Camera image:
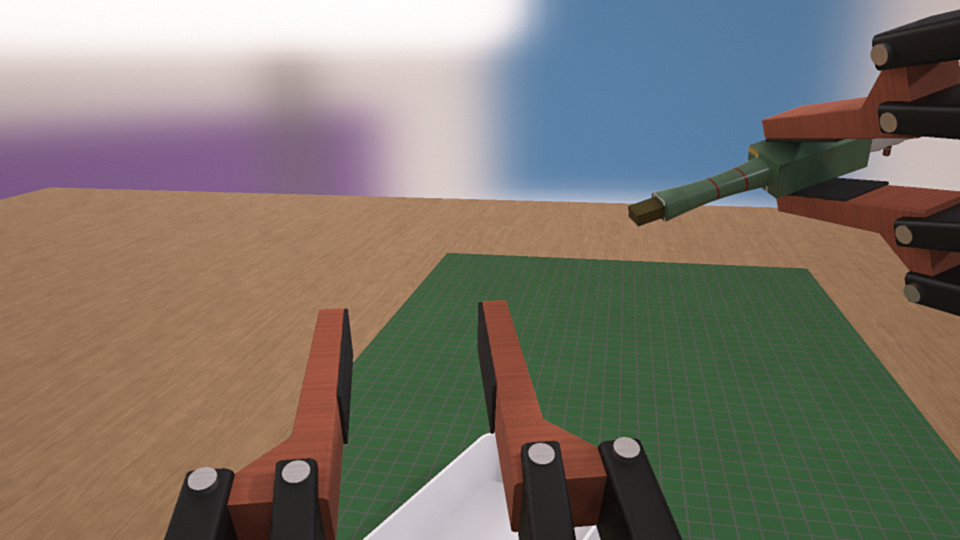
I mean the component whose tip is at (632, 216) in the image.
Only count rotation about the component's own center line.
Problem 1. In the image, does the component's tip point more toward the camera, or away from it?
Toward
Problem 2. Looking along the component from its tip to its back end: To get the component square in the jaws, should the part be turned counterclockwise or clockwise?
Counterclockwise
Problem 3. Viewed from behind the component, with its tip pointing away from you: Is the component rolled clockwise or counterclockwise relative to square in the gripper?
Counterclockwise
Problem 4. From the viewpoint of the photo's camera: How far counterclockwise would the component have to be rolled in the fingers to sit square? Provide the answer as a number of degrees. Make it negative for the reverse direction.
23.1
